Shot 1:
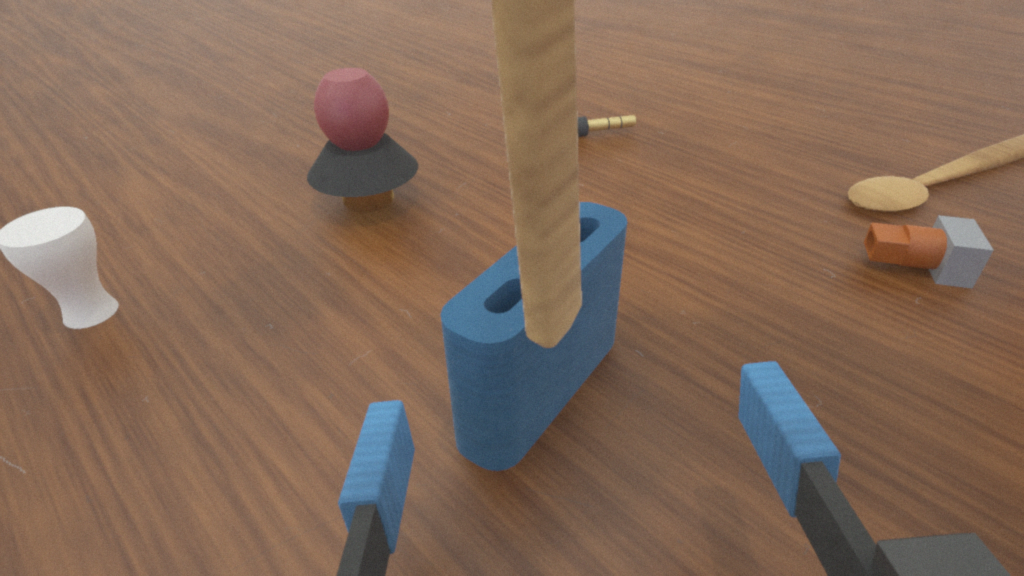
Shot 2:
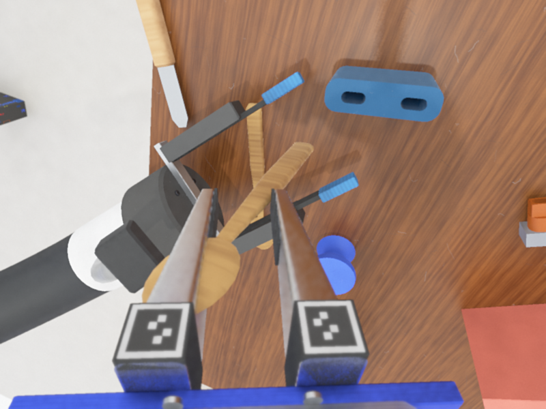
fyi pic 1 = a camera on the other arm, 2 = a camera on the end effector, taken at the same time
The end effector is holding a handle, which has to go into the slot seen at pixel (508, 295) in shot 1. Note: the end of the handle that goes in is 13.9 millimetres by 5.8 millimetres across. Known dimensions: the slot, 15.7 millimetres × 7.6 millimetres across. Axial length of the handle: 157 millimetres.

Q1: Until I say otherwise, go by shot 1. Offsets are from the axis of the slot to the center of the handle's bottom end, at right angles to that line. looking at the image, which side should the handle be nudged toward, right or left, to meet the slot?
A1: left
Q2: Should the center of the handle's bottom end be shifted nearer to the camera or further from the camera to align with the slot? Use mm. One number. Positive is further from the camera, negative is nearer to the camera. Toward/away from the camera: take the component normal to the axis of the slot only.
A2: +37
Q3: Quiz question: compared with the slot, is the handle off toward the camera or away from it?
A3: Toward it
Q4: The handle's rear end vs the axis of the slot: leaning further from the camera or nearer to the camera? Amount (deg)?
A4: Nearer, 3 degrees
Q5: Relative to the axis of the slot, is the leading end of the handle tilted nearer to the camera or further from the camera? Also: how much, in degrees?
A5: Further, 3 degrees
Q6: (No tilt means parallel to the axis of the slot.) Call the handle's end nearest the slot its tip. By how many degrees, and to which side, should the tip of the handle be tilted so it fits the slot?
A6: 4° to the left
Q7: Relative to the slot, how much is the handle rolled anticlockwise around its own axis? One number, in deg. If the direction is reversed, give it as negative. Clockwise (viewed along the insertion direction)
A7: 0
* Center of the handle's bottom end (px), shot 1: [555, 332]
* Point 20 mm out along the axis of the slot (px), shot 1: [506, 228]
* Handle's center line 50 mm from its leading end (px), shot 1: [538, 65]
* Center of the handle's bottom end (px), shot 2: [305, 145]
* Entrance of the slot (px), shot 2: [353, 97]
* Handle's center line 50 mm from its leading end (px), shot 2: [279, 174]
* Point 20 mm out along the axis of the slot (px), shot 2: [350, 106]
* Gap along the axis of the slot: 20 mm
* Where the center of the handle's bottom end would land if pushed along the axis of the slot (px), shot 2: [310, 135]
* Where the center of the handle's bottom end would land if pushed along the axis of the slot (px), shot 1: [553, 406]
